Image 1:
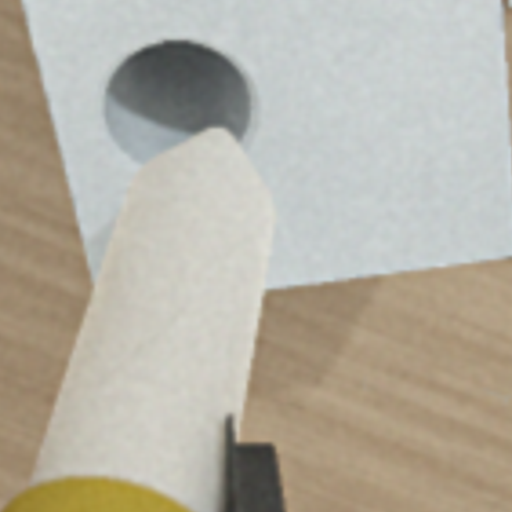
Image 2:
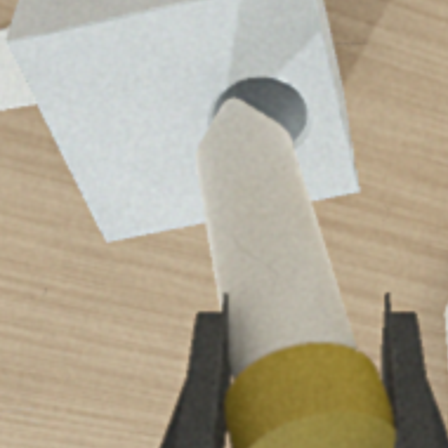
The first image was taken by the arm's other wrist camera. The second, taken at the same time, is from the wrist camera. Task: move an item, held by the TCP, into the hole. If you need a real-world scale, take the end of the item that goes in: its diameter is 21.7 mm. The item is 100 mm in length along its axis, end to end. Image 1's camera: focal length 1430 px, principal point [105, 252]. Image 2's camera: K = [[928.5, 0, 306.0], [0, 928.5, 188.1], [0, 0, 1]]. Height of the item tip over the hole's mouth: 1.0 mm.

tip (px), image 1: [217, 142]
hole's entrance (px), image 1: [176, 112]
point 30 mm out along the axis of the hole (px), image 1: [171, 216]
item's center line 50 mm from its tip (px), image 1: [165, 348]
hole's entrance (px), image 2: [260, 119]
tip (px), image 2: [233, 108]
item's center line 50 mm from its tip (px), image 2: [267, 249]
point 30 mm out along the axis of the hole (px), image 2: [264, 203]
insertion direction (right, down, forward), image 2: [-0.07, -0.66, 0.75]
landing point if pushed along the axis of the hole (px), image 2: [233, 105]
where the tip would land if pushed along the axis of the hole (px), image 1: [217, 139]
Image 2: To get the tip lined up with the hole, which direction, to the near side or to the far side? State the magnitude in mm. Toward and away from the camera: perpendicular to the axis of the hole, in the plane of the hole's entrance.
far side, 4 mm
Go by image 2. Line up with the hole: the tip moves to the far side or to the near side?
far side
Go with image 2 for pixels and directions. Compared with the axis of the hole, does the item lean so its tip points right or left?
left
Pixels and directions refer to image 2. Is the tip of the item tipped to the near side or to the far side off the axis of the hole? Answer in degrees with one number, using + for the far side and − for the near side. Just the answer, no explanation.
3
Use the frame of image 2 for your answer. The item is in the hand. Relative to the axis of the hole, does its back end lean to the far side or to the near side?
near side
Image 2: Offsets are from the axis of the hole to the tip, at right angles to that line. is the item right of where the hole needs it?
no
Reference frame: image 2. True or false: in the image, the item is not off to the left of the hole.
False
